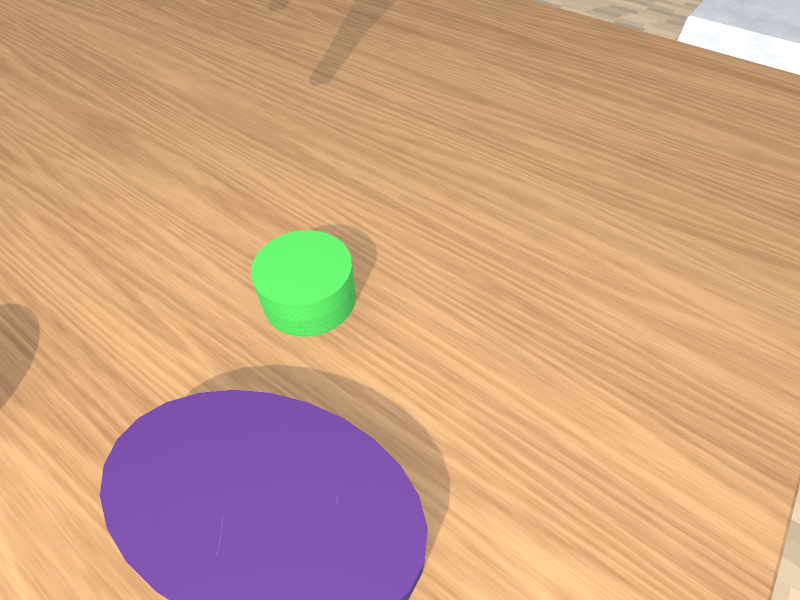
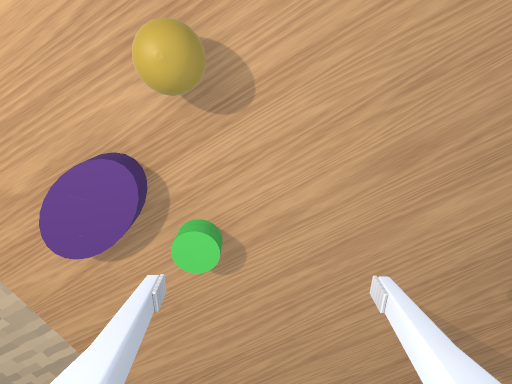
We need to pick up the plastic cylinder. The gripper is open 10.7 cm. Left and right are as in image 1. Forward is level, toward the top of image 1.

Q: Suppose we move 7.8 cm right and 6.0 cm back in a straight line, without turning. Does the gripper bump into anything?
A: No.
